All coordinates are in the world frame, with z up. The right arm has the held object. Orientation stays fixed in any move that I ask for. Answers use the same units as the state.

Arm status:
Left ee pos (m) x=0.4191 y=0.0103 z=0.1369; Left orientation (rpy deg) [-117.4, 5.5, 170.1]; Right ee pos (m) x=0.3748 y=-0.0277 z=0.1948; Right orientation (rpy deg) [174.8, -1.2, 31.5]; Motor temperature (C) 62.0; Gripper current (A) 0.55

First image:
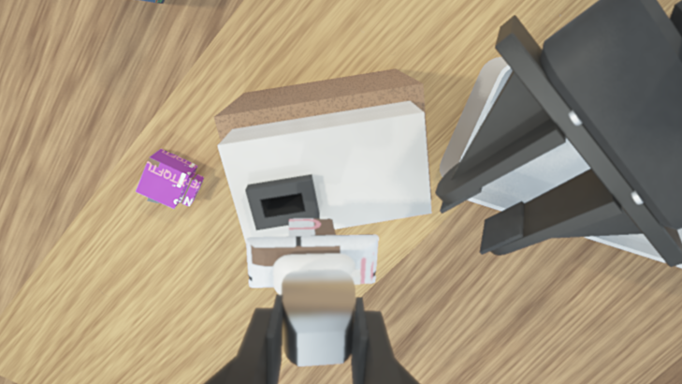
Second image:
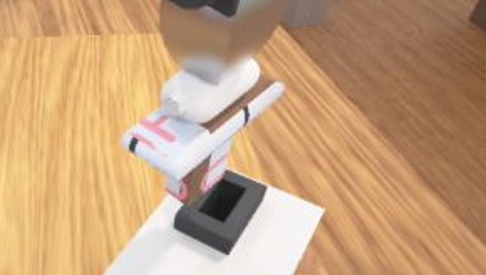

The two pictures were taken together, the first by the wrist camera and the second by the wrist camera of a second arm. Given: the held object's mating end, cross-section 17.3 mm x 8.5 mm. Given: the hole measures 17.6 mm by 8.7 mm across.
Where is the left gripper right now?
x=0.4191 y=0.0103 z=0.1369
